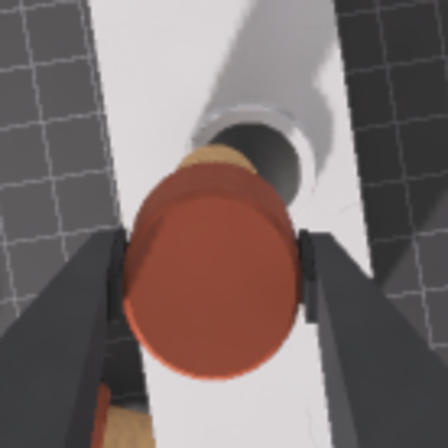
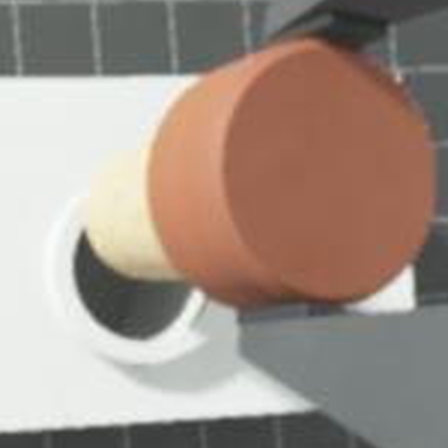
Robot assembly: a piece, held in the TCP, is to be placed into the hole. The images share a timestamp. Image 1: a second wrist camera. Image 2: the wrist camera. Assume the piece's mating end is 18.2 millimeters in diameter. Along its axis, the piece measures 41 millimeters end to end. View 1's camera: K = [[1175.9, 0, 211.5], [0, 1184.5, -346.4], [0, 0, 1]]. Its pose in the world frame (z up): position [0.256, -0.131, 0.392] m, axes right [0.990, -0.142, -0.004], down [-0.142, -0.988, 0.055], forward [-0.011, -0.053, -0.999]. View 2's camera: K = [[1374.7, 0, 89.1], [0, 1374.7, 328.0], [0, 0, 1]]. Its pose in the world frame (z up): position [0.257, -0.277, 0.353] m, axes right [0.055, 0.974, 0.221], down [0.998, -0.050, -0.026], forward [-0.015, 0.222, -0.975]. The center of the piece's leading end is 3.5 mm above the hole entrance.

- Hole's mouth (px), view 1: (249,173)
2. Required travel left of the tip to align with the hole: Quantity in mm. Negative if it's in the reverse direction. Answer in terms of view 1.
-6.2
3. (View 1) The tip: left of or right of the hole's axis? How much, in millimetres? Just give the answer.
Left, 6.2 mm
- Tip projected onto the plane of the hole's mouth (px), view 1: (214,181)
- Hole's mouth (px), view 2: (144,267)
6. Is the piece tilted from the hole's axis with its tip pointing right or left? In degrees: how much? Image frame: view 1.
Right, 0.2°
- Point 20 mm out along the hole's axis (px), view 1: (253,235)
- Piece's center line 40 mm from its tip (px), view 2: (327,173)
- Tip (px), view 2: (144,213)
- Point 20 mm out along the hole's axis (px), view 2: (192,255)
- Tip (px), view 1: (214,192)
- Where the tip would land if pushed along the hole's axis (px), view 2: (136,216)
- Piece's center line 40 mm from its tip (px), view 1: (212,284)
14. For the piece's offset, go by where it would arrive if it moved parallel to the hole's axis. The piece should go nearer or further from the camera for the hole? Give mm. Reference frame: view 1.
Nearer, 1.4 mm.
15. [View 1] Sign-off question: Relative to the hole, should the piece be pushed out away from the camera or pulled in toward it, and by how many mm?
In toward the camera, 1.4 mm
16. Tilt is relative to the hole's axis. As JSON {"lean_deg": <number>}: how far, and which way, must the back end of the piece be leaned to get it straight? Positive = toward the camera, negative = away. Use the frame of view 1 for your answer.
{"lean_deg": -10.5}
